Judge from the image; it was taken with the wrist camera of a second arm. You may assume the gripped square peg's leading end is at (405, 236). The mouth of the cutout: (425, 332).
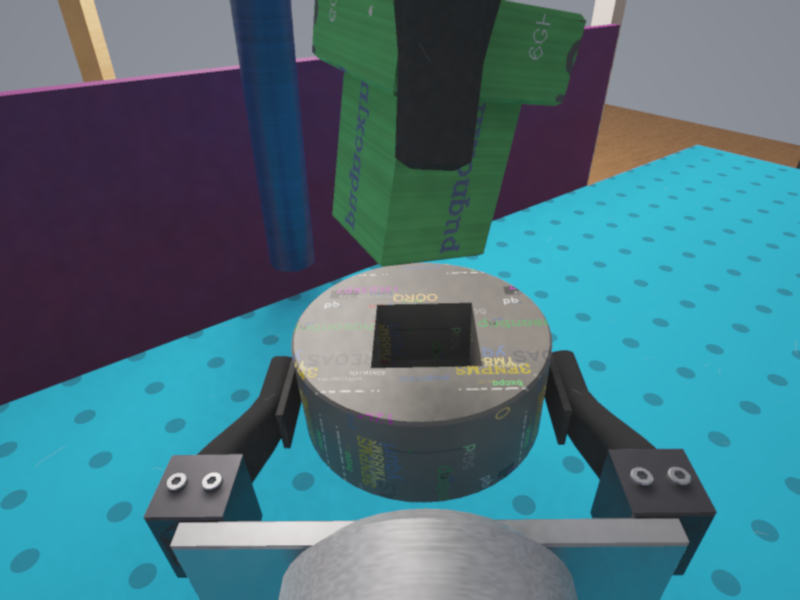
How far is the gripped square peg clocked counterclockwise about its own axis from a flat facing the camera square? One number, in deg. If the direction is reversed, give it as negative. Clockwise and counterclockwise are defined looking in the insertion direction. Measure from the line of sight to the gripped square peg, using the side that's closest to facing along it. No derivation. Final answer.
32.5
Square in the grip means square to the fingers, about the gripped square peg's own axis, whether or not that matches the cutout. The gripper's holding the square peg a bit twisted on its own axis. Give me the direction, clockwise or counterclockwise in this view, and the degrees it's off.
Counterclockwise, 28.7°
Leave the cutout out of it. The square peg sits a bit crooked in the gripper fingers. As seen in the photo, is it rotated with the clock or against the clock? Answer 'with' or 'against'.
against
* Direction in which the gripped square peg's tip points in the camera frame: [-0.15, 0.85, 0.51]
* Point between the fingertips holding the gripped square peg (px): (427, 117)
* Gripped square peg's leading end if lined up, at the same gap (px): (423, 241)
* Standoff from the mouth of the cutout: 29.8 mm
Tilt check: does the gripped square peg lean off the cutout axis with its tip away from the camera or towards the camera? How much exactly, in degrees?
Towards, 3.3°
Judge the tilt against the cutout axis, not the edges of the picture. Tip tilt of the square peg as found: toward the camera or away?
As found, the tip is tilted 3.3° toward the camera.
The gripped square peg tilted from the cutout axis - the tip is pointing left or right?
Left
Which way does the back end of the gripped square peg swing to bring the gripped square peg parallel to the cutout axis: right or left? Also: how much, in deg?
Left, 10.5°
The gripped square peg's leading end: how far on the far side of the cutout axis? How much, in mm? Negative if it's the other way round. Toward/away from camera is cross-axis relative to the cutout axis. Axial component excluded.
2.8
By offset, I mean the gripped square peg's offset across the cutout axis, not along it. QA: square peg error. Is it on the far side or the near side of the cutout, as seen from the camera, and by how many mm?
Far side, 2.8 mm
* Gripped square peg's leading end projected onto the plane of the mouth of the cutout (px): (409, 327)
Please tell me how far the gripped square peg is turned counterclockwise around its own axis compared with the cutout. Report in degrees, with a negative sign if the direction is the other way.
29.1
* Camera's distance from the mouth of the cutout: 14.9 cm
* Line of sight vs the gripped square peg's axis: 66.2°
